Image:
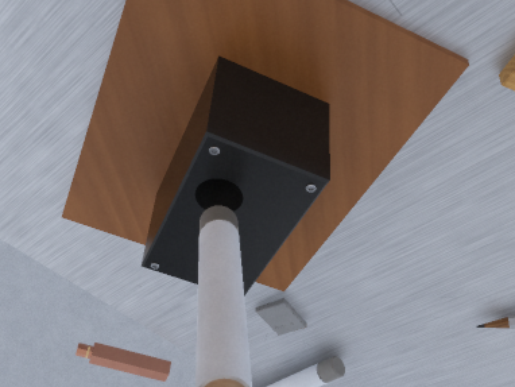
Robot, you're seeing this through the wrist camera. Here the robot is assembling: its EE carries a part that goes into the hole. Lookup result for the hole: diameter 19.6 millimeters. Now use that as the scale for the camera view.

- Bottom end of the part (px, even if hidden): (218, 222)
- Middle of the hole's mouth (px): (219, 196)
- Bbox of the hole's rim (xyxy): [195, 178, 243, 214]
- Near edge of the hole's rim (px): (221, 178)
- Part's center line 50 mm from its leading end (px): (220, 287)
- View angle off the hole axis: 44.2°
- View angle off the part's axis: 25.4°
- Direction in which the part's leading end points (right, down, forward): [-0.05, -0.55, 0.83]
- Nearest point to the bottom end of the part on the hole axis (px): (216, 218)
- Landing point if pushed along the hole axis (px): (221, 201)
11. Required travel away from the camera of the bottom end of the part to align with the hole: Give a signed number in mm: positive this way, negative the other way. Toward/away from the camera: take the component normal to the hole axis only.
-2.2
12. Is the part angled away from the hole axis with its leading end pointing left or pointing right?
Left
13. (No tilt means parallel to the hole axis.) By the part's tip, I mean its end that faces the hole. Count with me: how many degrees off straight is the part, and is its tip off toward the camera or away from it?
21.3 degrees, away from the camera.
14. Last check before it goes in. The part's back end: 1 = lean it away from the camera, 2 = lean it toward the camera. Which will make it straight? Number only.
1
